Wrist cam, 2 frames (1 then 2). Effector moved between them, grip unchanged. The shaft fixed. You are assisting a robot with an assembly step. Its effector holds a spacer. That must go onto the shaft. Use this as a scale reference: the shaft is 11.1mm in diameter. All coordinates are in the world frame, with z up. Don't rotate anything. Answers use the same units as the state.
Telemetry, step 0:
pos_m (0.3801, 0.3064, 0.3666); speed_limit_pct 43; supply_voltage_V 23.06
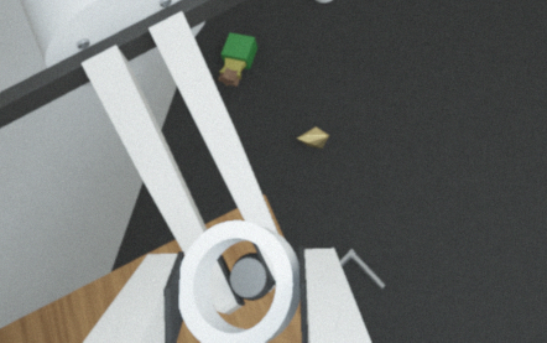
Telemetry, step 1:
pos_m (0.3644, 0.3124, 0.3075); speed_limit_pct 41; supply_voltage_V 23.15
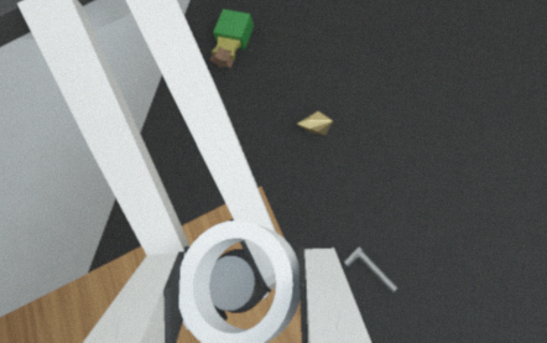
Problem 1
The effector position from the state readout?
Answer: (0.3644, 0.3124, 0.3075)
